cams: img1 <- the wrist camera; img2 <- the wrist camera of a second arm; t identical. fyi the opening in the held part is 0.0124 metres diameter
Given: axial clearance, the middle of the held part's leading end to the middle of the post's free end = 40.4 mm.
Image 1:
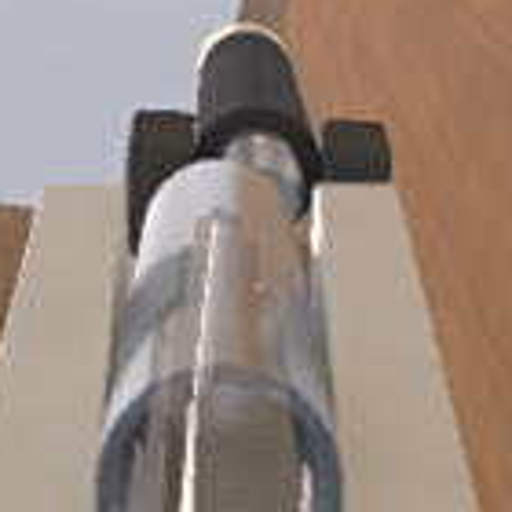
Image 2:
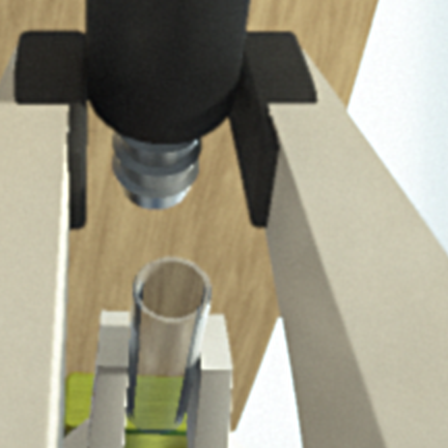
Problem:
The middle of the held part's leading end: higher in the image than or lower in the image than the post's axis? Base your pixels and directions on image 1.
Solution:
Higher
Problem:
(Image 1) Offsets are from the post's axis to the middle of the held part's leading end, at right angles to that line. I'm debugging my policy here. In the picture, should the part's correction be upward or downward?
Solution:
Downward
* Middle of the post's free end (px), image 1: [261, 204]
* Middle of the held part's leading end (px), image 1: [219, 233]
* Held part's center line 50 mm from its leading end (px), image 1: [219, 459]
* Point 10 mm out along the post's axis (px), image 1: [263, 225]
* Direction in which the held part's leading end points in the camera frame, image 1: [0.00, -0.05, 1.00]
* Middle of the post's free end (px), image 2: [154, 183]
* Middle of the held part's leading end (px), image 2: [172, 289]
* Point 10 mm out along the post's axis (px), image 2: [150, 224]
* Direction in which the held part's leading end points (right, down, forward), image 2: [0.00, -0.70, -0.71]
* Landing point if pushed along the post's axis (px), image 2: [190, 143]
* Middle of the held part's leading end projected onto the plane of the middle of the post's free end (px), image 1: [219, 145]
